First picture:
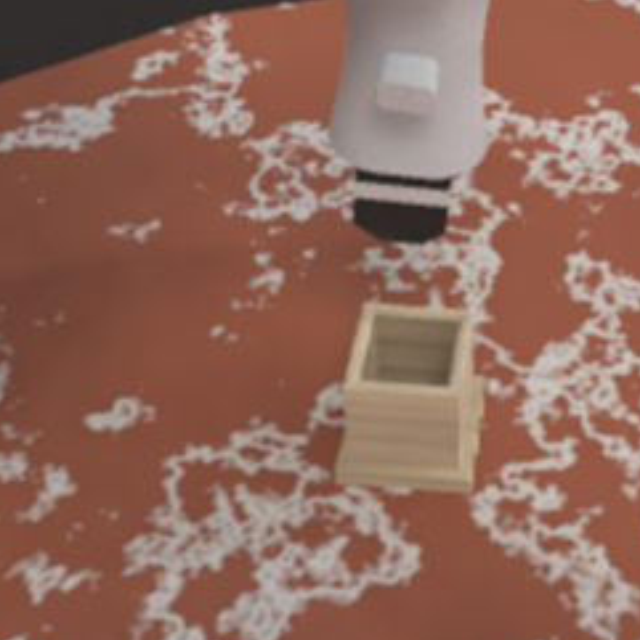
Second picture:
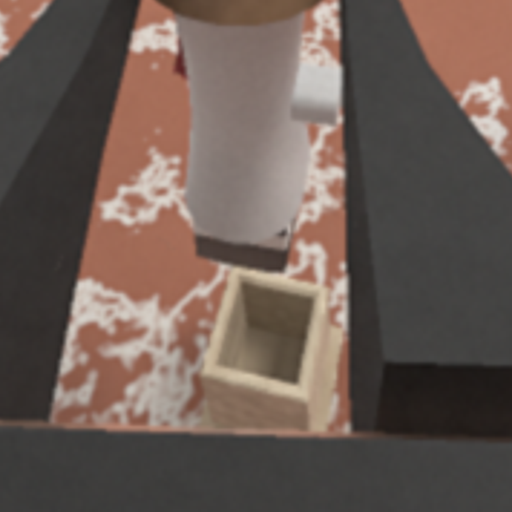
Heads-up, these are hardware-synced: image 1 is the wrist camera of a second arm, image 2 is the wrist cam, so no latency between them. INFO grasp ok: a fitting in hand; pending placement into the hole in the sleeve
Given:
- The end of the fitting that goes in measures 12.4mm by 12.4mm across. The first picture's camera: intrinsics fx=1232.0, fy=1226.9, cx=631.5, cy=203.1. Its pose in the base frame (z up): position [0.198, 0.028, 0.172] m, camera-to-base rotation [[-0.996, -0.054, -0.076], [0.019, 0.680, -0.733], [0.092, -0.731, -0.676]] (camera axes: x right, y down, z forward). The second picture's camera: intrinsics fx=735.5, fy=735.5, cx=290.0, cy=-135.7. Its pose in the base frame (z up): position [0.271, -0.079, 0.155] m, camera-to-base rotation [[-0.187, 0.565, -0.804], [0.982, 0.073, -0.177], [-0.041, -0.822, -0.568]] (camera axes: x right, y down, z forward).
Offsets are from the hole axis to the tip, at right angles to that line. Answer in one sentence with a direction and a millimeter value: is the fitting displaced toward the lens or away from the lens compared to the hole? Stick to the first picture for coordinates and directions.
It is displaced 1 mm away from the lens.
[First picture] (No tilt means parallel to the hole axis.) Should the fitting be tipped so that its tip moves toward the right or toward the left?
Its tip should move toward the right.
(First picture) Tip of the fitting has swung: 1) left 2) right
1
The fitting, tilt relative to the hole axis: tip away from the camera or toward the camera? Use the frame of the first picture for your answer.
away
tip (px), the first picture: [403, 228]
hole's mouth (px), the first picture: [410, 346]
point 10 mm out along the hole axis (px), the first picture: [408, 303]
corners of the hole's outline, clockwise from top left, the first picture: [374, 311], [458, 318], [447, 384], [358, 377]
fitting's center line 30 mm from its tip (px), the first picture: [413, 65]
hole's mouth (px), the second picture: [267, 328]
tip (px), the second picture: [251, 250]
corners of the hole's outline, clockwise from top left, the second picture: [239, 278], [315, 295], [297, 384], [215, 363]
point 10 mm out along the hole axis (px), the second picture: [263, 299]
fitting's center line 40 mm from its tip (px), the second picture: [246, 49]
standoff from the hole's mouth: 25 mm
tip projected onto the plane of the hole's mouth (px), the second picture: [262, 329]
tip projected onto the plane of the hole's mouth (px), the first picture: [408, 343]
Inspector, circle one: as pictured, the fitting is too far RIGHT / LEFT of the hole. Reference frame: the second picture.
Left
